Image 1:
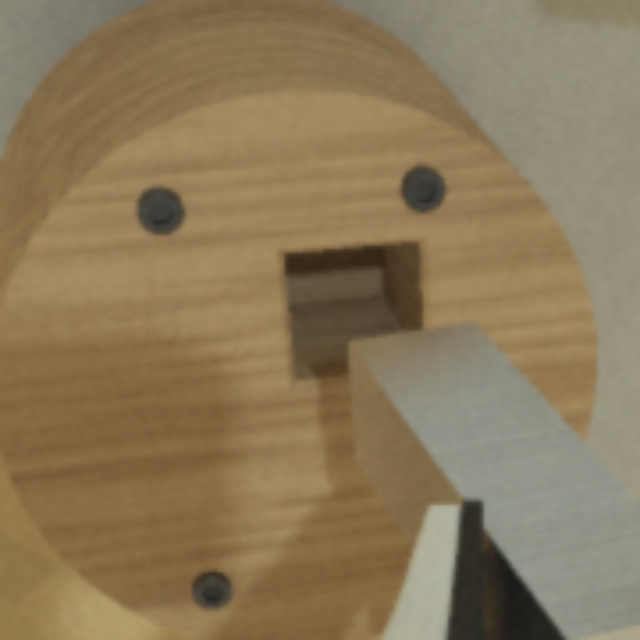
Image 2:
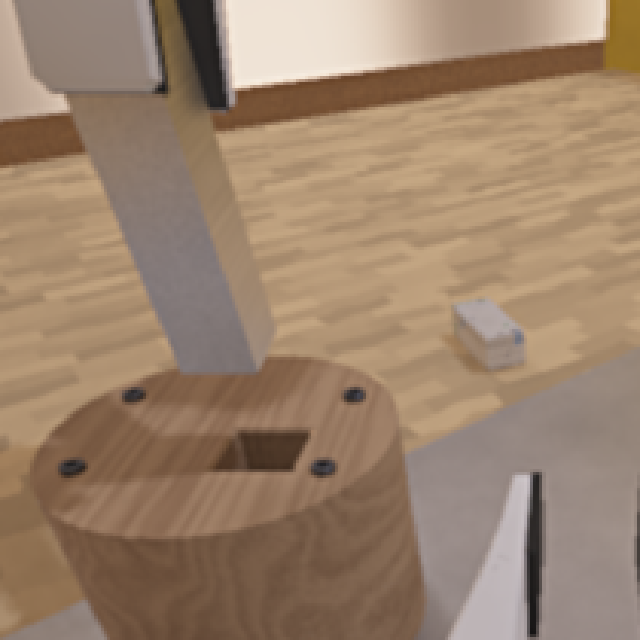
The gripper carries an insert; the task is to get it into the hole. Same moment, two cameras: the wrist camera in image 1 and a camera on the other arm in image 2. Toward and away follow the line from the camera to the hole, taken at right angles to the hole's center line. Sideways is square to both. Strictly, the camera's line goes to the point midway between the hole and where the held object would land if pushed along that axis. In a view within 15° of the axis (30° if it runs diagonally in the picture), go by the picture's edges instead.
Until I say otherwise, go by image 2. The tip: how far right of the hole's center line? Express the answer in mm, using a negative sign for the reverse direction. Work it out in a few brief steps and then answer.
Tip at (232, 356), hole at (262, 448)
Gap along the axis ≈ 21.0 mm
Pushed straight in, it lands at (259, 453)
Its miss has a component of 4.1 px left
Scale that way ≈ 5.26 px/mm
Offset = 4.1 / 5.26 = 0.8 mm
Final answer: -0.8
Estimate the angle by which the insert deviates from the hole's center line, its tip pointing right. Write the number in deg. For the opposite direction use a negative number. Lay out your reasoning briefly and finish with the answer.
Tip at (232, 356)
30 mm back along its center line: (173, 193)
If it were straight, that would be at (184, 185)
The difference has a component of 13.3 px left
At about 6.69 px/mm, that's 13.3 / 6.69 = 2.0 mm
Its rear end leans asin(2.0 / 30) = 4° that way, so its tip points right
Final answer: 4
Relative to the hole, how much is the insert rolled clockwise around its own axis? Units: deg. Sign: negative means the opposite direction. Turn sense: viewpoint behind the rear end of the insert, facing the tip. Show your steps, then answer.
Across its tip, its midline runs from (200, 357) to (264, 355)
Matched to the hole, that would run from (200, 357) to (264, 355)
So it's rolled about 0°
Final answer: 0
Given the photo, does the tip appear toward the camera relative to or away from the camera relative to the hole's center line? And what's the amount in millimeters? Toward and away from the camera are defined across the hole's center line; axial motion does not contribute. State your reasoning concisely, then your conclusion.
Image 2: tip at (232, 356), hole at (262, 448)
Image 1: tip at (411, 387), hole at (358, 314)
Let g be the gap along the axis, d the offset away from image 2's camera, and s the offset to the right in image 2
s ≈ -0.8 mm
In image 2 it looks 17.3 mm out along the axis: 0.87 g + 0.5 d = 17.3
In image 1 it looks 1.8 mm across the axis (right is positive): -1.0 d - 0.06 s = 1.8
Solving: g = 20.9 mm, d = -1.8 mm
Final answer: toward, 1.8 mm
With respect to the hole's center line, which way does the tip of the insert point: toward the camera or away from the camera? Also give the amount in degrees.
away, 6°
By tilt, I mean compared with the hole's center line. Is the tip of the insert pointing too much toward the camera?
No
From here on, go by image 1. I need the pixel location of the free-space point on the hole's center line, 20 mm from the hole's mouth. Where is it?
(392, 385)
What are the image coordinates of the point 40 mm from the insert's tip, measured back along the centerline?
(558, 579)
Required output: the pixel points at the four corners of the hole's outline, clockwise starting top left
(284, 255), (421, 243), (426, 369), (296, 384)
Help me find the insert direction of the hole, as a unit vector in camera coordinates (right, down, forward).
[-0.29, -0.54, 0.79]
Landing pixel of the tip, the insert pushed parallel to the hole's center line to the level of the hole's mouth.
(374, 313)
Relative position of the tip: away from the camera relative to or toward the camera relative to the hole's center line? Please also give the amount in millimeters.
away, 0.7 mm
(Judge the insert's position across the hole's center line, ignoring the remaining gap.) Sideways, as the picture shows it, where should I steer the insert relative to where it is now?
Further left
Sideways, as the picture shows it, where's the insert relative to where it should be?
Too far right
